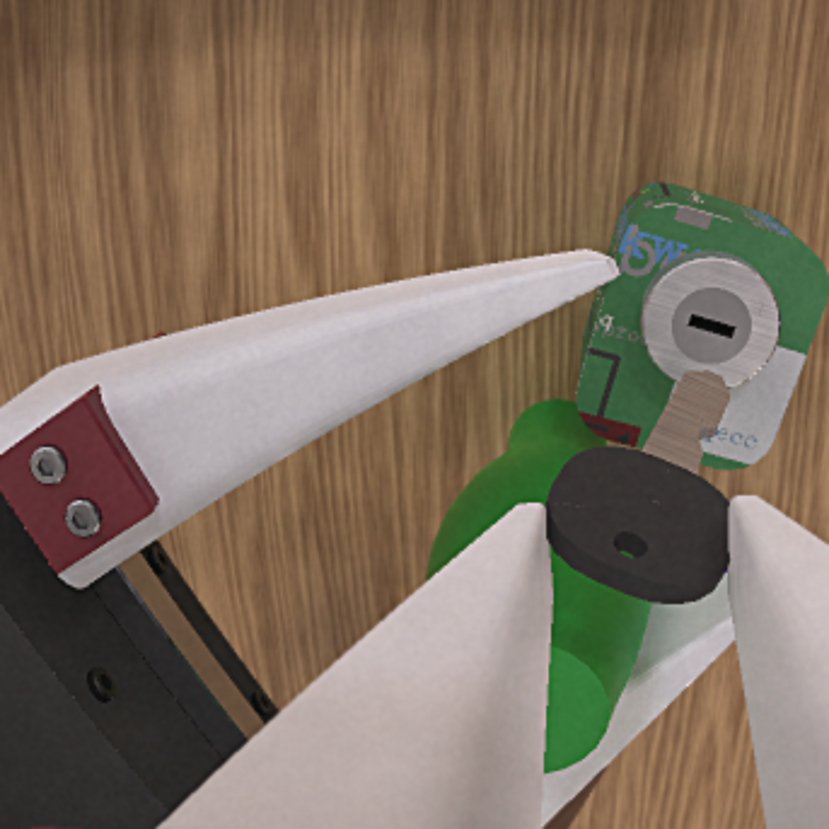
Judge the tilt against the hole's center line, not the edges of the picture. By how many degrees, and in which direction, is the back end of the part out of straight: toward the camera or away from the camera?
2°, away from the camera

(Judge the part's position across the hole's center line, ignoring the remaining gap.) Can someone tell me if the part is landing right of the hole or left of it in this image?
It's landing left of it.

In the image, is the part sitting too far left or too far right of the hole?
Left

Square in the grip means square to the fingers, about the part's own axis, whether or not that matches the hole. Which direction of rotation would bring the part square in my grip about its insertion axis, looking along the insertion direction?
Counterclockwise

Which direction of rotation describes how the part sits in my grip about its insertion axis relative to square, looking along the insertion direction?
Clockwise

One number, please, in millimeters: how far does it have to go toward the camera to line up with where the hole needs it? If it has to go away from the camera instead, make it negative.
+1.3 mm

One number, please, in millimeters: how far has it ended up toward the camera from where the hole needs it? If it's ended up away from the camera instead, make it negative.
-1.3 mm

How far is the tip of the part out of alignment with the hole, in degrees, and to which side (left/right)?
19 degrees, right

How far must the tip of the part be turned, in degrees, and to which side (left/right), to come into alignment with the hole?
19 degrees, left

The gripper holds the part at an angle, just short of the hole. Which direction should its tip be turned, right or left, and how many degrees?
Left, 19 degrees
